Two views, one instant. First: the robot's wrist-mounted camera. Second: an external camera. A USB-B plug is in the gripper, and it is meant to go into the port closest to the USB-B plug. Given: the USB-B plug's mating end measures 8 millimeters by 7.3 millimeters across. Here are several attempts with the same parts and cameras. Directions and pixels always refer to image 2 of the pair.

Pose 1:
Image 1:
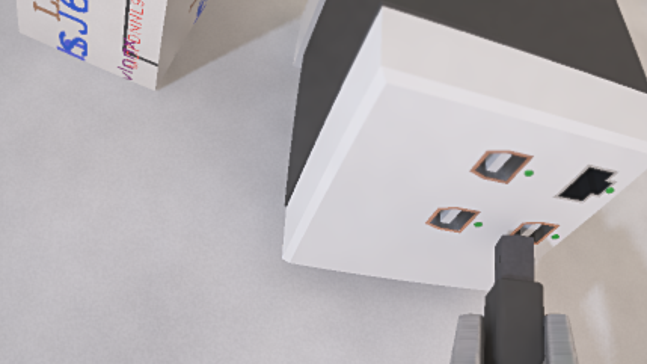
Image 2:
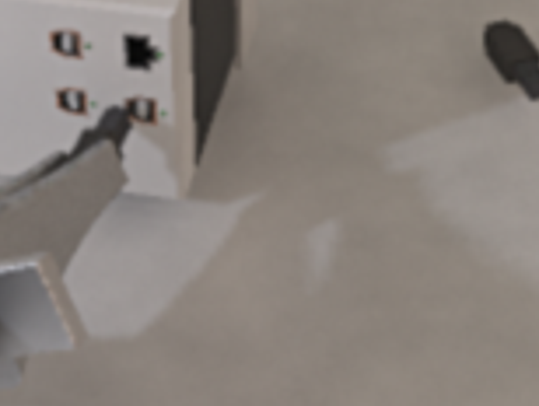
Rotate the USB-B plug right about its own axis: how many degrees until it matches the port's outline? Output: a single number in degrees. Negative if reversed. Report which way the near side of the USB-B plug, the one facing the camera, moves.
13.3
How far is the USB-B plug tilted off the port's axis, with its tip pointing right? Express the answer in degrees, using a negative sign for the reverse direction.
5.0
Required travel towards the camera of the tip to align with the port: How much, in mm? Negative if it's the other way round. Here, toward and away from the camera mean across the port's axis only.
1.8
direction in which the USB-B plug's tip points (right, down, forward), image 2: [0.38, -0.70, 0.61]

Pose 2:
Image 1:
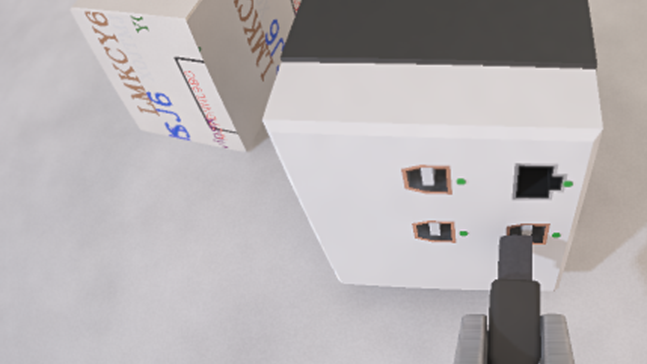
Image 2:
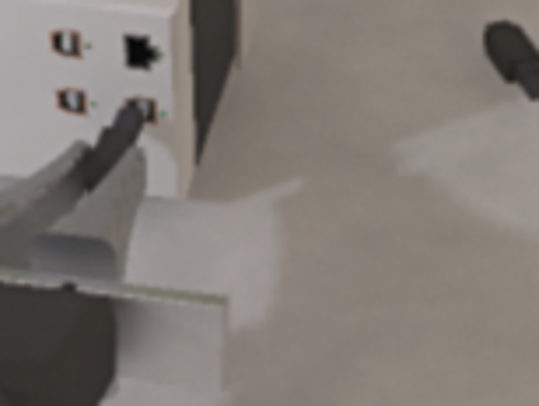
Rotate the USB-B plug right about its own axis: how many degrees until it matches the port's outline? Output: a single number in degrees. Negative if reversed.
-2.0
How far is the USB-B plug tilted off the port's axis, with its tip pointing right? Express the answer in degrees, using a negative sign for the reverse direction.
0.7
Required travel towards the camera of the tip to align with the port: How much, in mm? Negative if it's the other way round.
2.2
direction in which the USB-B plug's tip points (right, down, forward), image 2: [0.29, -0.67, 0.68]

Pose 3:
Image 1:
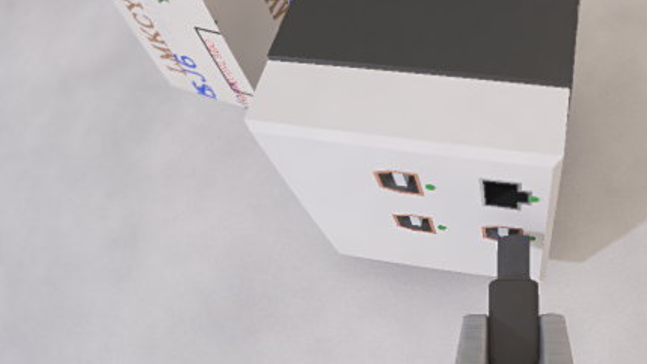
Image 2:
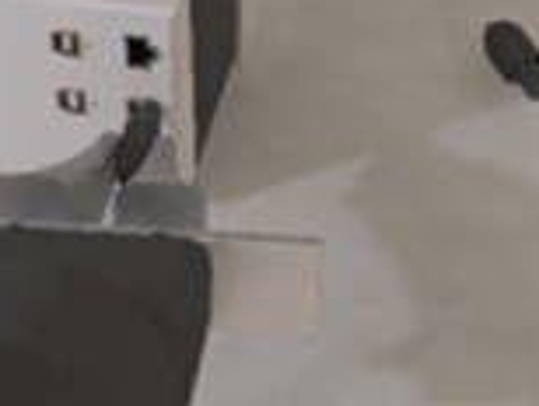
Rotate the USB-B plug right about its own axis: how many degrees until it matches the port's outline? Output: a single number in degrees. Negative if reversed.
0.0
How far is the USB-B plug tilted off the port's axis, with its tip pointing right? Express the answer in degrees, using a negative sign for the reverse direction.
-4.9
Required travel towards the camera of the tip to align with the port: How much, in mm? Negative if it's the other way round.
-2.4
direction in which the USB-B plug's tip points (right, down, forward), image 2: [0.16, -0.60, 0.79]
